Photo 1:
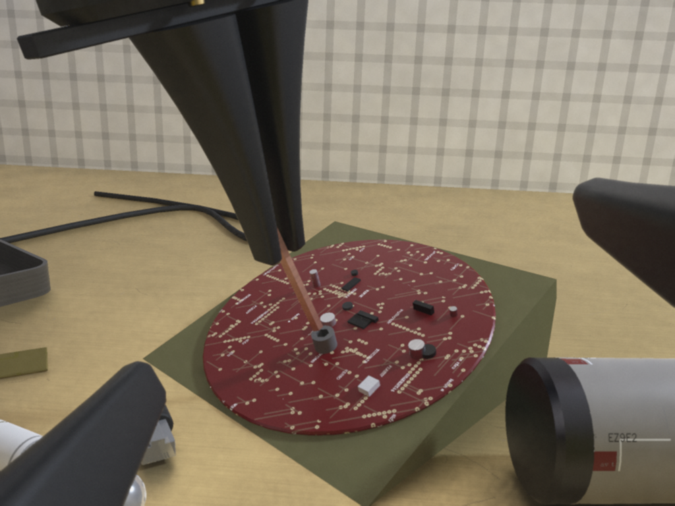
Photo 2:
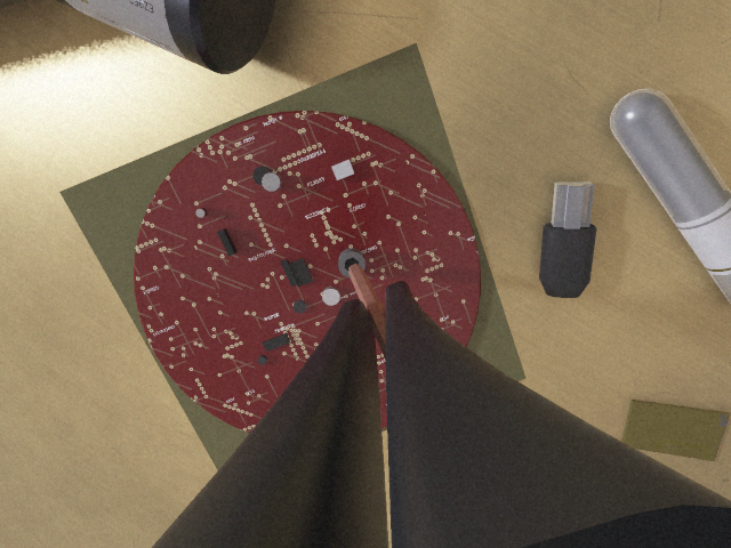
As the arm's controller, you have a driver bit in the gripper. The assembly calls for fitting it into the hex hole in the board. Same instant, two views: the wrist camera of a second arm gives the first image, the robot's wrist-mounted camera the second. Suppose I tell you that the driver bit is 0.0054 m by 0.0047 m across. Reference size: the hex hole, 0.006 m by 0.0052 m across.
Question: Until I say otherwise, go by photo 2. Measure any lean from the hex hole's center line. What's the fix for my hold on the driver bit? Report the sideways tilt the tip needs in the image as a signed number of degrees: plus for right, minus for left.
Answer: 7°
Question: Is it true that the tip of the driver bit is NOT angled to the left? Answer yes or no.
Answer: no
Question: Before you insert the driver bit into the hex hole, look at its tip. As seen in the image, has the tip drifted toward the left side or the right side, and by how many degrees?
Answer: The left side, 7 degrees
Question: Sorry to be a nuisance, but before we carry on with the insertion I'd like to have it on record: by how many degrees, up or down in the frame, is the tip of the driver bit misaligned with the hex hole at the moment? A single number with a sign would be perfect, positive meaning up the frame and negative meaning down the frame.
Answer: +4°
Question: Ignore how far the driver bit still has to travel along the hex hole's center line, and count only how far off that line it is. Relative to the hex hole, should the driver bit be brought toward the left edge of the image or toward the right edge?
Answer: It should be brought toward the left edge.
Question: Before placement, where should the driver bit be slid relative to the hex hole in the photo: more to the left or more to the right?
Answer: It should be slid more to the left.
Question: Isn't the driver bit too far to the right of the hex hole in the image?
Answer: Yes
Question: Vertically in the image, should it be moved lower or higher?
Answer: Higher
